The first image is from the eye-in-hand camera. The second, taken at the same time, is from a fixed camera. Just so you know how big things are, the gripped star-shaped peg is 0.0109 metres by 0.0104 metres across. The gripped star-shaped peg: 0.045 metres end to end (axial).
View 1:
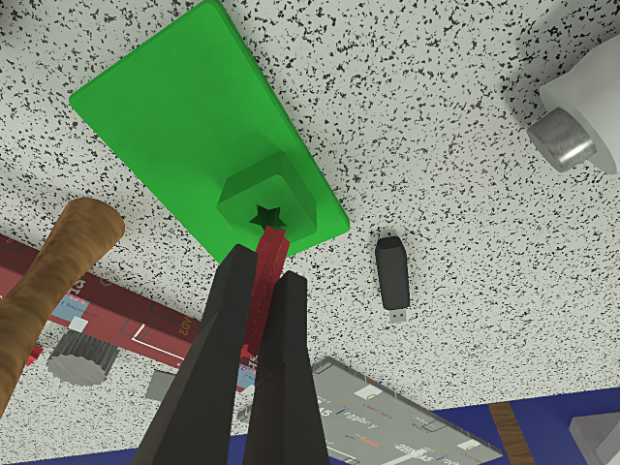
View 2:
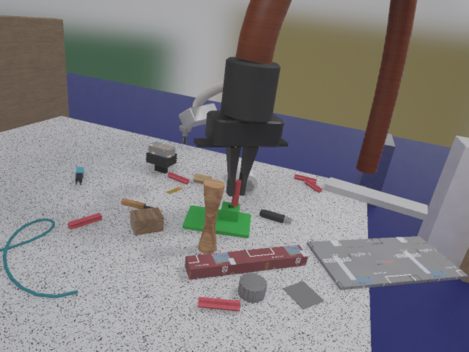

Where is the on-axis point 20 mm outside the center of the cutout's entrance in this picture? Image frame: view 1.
(262, 256)
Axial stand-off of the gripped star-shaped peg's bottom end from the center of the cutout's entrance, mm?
3 mm
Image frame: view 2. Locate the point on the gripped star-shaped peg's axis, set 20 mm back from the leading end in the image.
(236, 194)
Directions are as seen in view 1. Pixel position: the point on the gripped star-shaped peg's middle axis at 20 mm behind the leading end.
(260, 279)
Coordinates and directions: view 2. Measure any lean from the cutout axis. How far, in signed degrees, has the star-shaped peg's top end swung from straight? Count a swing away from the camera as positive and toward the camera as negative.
-11.4°
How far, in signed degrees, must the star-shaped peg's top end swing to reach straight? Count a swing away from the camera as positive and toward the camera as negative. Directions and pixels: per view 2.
+11.4°
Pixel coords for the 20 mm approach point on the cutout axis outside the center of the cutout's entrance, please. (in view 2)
(232, 194)
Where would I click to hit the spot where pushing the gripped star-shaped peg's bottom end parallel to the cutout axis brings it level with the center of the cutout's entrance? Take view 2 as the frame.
(234, 207)
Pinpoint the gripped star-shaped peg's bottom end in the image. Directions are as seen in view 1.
(275, 236)
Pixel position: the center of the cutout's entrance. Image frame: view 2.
(230, 206)
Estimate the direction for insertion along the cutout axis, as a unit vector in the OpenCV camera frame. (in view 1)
[0.00, -0.61, 0.79]
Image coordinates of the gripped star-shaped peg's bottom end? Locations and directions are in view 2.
(234, 205)
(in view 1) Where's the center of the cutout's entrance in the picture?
(267, 219)
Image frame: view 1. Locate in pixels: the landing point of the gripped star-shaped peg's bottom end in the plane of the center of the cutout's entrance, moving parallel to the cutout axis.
(276, 230)
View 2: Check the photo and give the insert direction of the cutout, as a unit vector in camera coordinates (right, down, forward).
[-0.12, 0.91, 0.40]
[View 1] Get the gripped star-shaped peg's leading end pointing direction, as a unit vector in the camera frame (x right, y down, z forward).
[0.17, -0.68, 0.72]
